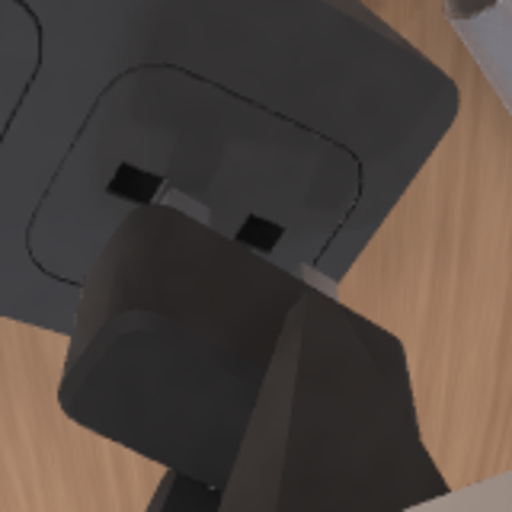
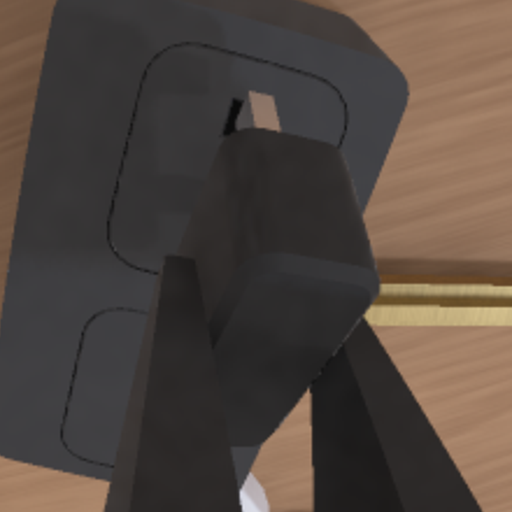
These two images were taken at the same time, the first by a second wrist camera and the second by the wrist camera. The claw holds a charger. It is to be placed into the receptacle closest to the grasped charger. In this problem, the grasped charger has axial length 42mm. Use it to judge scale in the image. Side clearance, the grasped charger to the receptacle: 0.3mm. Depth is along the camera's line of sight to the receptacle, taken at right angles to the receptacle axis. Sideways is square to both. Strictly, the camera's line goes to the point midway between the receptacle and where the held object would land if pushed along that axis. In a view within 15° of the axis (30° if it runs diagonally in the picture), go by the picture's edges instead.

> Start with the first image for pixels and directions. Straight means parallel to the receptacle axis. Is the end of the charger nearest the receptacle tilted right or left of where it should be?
right

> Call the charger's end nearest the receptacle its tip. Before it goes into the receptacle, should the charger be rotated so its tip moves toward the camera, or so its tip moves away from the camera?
It should be rotated so its tip moves toward the camera.

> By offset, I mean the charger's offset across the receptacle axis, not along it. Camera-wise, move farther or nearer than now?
Nearer

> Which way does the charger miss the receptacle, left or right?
right

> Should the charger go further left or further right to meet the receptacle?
left

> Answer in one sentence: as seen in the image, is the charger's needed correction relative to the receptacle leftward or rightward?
Its needed correction is leftward.
